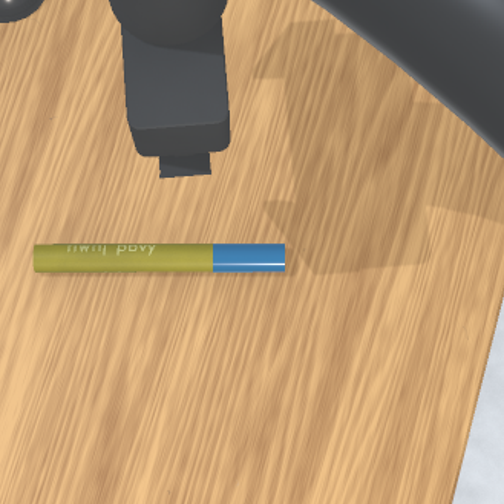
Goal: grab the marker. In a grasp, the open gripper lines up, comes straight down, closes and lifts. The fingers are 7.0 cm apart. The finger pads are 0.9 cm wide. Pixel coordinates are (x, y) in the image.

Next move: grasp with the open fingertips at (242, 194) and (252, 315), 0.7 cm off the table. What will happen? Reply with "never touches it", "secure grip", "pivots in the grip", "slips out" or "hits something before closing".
secure grip
